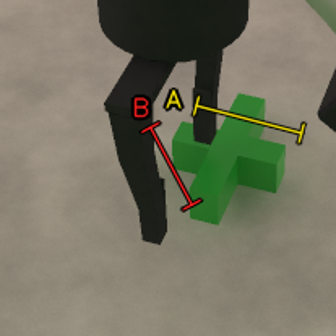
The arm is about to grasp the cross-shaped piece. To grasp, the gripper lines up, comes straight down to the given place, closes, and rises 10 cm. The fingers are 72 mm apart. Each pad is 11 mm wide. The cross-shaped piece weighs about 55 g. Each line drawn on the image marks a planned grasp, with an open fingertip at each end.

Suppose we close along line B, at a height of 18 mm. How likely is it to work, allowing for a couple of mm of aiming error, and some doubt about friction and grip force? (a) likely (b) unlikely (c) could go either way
b
